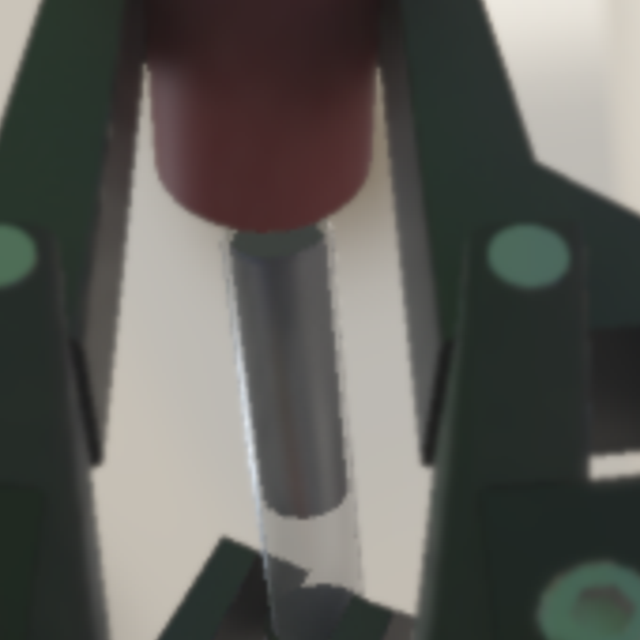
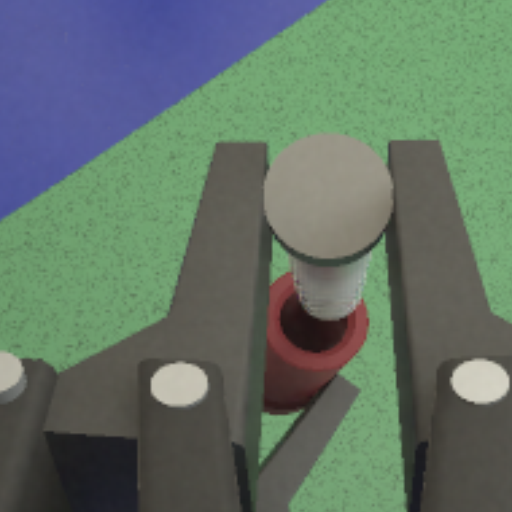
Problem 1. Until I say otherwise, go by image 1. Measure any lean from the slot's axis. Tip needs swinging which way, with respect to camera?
Toward the camera.
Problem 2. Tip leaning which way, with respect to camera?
Away from the camera.
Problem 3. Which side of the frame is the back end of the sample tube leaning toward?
Right
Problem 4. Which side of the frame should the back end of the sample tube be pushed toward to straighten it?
Left
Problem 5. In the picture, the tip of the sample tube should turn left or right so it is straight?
right
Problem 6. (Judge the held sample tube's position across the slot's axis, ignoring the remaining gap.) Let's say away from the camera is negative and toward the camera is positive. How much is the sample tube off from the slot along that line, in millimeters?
-1.4 mm
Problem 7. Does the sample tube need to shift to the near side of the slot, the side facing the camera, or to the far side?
near
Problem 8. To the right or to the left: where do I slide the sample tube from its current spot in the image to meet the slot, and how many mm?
To the left, 1.2 mm
